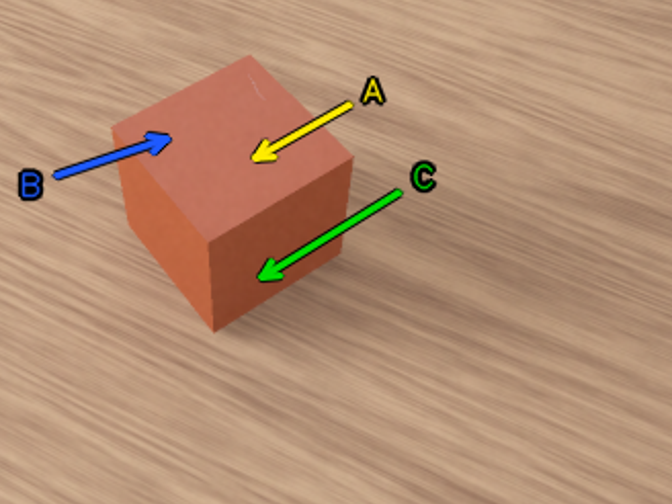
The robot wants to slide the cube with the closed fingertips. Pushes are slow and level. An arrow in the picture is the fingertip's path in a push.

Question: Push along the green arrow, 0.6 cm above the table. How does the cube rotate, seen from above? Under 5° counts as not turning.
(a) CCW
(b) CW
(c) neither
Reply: b
